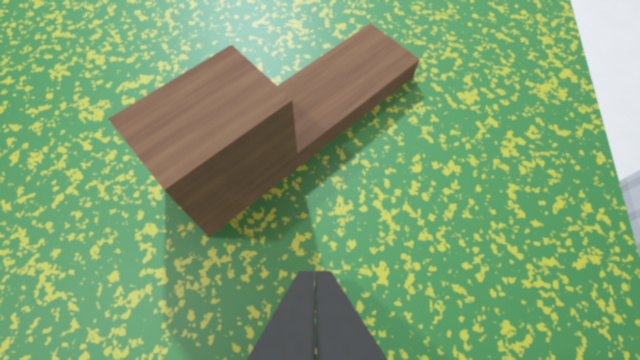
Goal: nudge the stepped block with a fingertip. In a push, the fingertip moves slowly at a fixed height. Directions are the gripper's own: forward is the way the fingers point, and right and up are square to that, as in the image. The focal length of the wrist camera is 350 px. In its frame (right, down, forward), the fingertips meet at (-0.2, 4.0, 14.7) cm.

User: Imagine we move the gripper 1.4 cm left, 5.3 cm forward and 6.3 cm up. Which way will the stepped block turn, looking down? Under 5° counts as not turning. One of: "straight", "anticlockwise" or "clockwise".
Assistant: anticlockwise

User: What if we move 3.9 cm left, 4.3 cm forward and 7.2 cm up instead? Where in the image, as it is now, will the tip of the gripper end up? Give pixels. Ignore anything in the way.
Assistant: (232, 99)
